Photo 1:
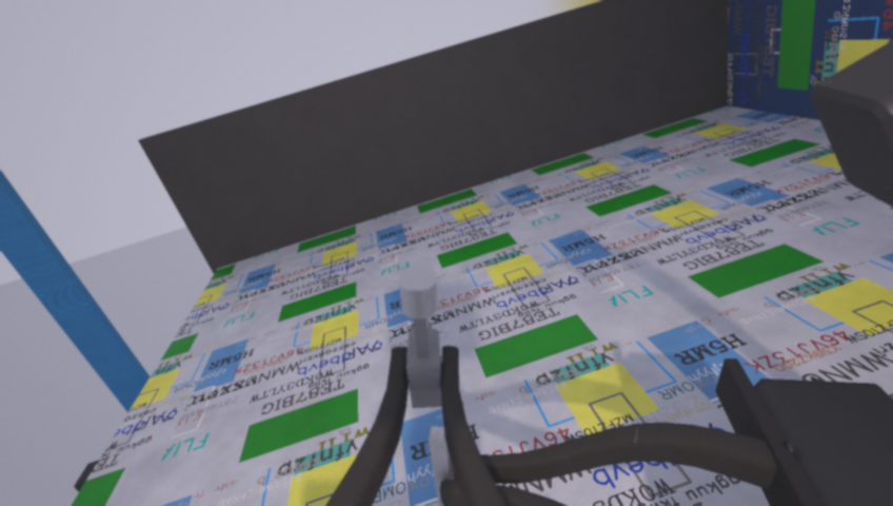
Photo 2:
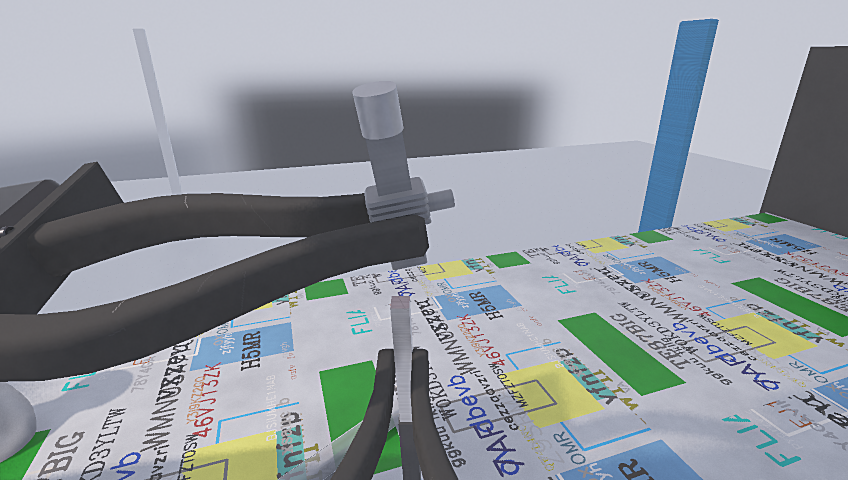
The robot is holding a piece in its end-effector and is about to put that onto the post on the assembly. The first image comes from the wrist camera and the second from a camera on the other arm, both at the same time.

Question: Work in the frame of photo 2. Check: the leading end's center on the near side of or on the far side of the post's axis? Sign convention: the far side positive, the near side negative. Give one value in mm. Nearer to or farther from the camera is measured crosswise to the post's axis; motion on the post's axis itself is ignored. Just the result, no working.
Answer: 2.4

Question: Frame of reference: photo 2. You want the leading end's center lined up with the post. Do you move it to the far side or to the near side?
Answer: Near side

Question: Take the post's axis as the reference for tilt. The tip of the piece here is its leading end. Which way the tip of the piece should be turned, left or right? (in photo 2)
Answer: It should be turned to the left.

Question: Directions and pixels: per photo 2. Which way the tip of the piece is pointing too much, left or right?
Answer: It points too much to the right.

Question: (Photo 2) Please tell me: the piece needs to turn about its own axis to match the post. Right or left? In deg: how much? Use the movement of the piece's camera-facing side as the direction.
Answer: Left, 10°

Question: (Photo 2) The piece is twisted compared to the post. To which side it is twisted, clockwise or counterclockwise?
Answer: Counterclockwise

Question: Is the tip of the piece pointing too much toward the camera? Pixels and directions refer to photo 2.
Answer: No

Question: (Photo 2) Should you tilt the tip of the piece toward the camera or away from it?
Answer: toward

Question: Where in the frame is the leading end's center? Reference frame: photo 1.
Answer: (427, 394)

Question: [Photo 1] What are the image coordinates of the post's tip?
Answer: (438, 433)

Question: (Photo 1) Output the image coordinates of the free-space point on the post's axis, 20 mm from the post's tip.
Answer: (432, 393)

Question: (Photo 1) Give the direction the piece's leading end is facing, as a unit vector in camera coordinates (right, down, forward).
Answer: [0.03, 0.81, 0.59]

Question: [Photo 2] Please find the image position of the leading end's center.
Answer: (407, 256)

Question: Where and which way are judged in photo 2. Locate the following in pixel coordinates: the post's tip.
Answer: (400, 301)

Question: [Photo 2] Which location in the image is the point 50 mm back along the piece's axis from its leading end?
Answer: (376, 99)

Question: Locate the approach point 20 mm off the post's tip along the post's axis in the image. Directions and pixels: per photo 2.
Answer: (396, 251)

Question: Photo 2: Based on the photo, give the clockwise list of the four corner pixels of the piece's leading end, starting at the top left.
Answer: (389, 250), (422, 243), (428, 263), (392, 271)

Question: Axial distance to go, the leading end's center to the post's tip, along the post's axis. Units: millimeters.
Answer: 16.1 mm

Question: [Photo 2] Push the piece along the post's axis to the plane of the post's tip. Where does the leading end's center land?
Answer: (410, 296)

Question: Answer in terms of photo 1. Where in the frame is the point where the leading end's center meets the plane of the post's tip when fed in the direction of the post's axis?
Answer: (432, 426)

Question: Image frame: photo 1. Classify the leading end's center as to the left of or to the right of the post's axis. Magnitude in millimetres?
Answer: Left, 1.7 mm

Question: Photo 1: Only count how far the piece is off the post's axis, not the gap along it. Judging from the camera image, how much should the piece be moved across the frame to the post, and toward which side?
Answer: 1.7 mm toward the right
